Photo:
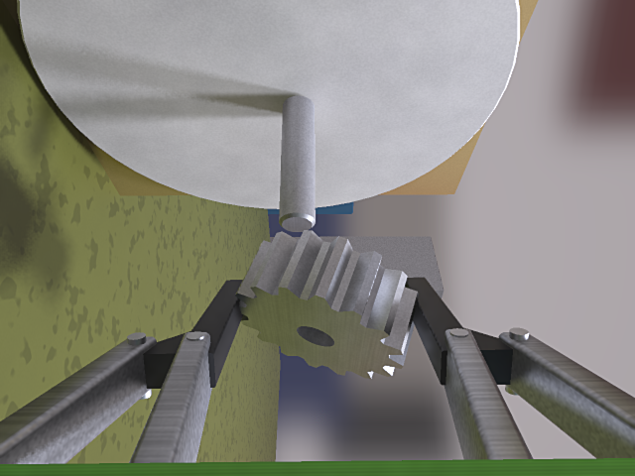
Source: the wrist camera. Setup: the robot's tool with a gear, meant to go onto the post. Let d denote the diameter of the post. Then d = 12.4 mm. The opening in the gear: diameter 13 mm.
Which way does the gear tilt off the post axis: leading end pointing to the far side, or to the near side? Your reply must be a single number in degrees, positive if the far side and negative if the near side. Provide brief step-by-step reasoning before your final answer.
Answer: If it were straight, the gear would be seen about 67° from end-on
It's seen about 62° from end-on
Its rear end leans 67 - 62 = 5° to the near side, so its leading end points to the far side
So: 5
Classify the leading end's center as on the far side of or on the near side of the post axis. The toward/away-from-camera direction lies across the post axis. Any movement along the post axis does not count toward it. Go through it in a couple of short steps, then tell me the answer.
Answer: Leading end at (336, 283), post at (297, 224)
Gap along the axis ≈ 16.6 mm
Pushed straight on, it lands at (334, 240)
Its miss has a component of 16.0 px to the far side
Scale that way ≈ 1.39 px/mm
Offset = 16.0 / 1.39 = 11.5 mm
So: far side
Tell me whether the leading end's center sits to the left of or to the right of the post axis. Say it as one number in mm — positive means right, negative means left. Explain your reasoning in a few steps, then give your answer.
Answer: Leading end at (336, 283), post at (297, 224)
Gap along the axis ≈ 16.6 mm
Pushed straight on, it lands at (334, 240)
Its miss has a component of 37.6 px right
Scale that way ≈ 2.86 px/mm
Offset = 37.6 / 2.86 = 13.1 mm
So: 13.1
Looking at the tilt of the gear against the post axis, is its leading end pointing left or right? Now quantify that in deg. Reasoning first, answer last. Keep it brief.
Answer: Leading end at (336, 283)
20 mm back along its center line: (316, 334)
If it were straight, that would be at (337, 339)
The difference has a component of 21.2 px left
At about 3.08 px/mm, that's 21.2 / 3.08 = 6.9 mm
Its rear end leans asin(6.9 / 20) = 20° that way, so its leading end points right
So: 20° right
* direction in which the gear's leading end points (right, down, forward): [0.34, -0.78, 0.52]
